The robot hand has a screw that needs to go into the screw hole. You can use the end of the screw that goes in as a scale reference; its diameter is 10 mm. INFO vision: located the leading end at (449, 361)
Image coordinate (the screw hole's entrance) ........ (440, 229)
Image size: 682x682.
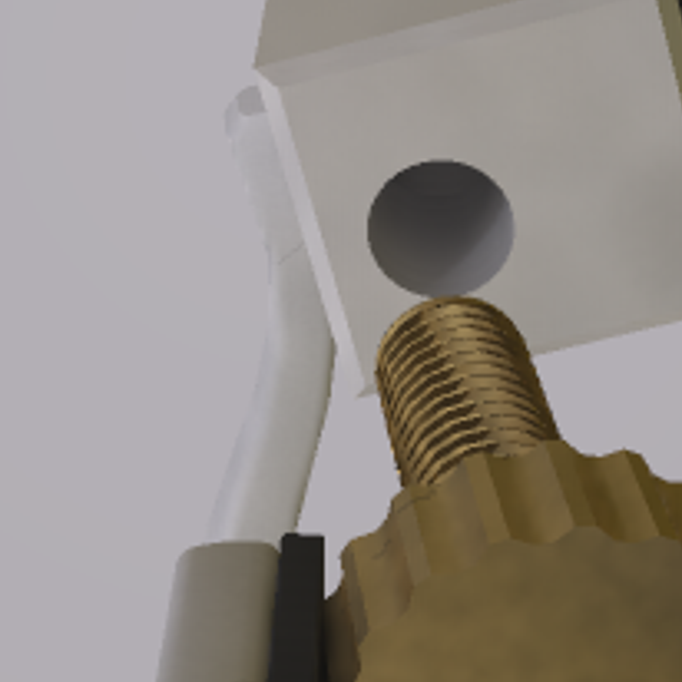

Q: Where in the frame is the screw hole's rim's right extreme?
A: (514, 227)
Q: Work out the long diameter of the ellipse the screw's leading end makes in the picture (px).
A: 150 px
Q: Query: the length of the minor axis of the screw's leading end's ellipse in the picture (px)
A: 132 px
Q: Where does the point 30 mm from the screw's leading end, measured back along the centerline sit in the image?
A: (532, 625)
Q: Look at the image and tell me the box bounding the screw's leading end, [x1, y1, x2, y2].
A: [375, 293, 523, 427]
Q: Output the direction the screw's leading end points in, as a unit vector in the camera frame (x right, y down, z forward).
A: [-0.09, -0.36, 0.93]
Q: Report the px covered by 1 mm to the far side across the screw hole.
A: 12.5
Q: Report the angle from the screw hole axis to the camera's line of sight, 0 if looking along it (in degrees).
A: 21°
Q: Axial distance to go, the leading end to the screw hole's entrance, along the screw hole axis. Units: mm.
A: 29.5 mm
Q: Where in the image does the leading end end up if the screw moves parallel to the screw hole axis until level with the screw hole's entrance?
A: (442, 199)
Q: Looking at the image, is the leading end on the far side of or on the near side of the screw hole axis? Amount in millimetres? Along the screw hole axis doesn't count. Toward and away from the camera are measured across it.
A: near side, 2.4 mm
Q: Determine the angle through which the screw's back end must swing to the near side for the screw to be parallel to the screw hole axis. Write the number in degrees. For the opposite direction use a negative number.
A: +4
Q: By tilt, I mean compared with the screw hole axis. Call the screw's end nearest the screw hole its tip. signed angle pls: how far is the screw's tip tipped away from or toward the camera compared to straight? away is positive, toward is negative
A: -4°
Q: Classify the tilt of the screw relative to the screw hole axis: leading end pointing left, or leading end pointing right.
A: left
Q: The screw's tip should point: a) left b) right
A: b
